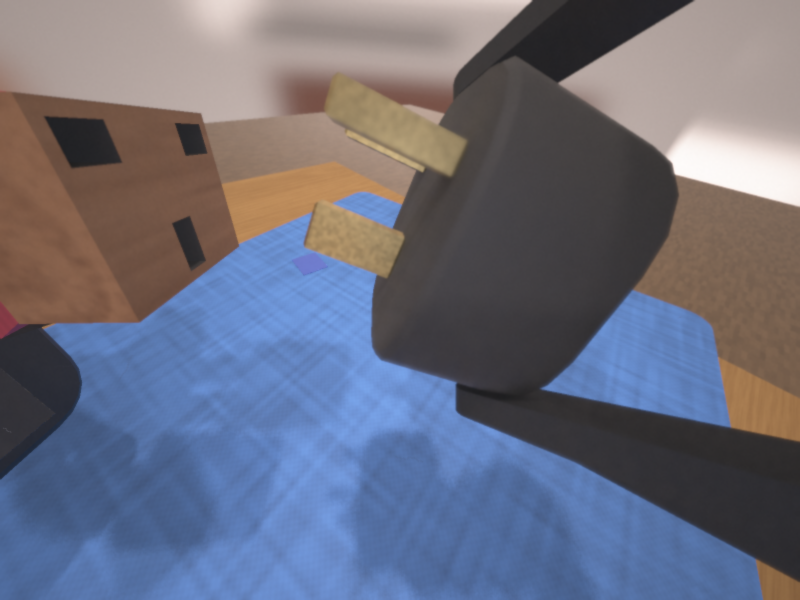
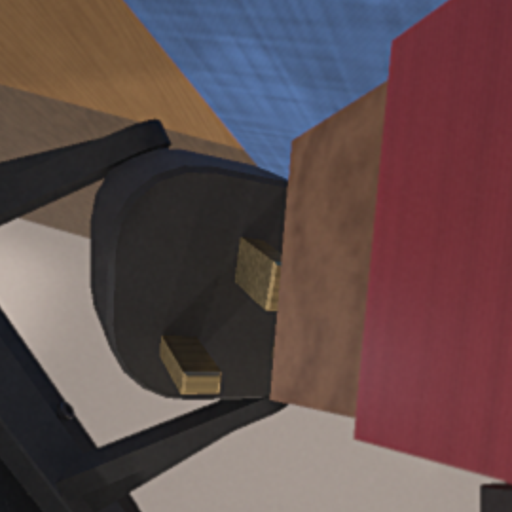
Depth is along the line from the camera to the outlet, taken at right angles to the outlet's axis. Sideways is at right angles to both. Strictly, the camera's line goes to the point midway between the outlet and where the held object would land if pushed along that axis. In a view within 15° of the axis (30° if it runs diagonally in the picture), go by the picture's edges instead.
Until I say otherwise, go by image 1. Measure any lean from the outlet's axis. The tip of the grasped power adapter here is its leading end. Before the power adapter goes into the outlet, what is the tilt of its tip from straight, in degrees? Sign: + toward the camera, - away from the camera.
+3.9°
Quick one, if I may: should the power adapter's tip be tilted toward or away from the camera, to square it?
Away
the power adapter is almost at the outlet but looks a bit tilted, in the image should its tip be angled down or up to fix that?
its tip should be angled down.
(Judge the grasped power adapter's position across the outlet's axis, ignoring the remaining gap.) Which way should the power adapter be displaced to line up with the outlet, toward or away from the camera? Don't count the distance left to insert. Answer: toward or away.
away
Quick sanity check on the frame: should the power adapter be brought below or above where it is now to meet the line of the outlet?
Below
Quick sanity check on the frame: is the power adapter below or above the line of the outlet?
Above
